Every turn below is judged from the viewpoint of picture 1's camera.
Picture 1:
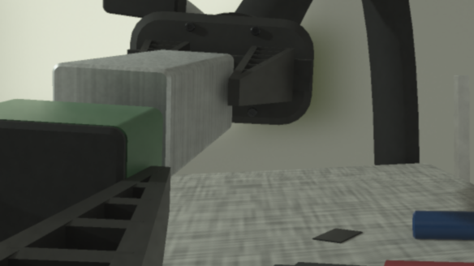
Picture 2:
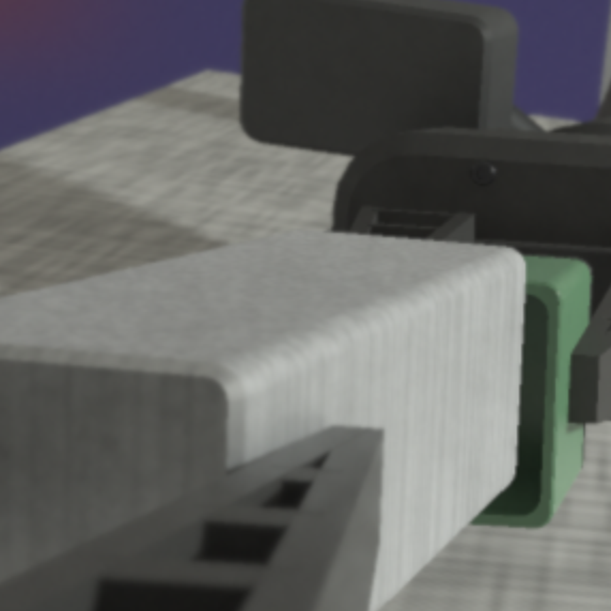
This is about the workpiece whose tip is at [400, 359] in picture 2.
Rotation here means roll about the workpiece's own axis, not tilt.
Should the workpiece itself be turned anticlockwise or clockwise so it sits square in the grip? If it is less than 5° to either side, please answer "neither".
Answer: neither
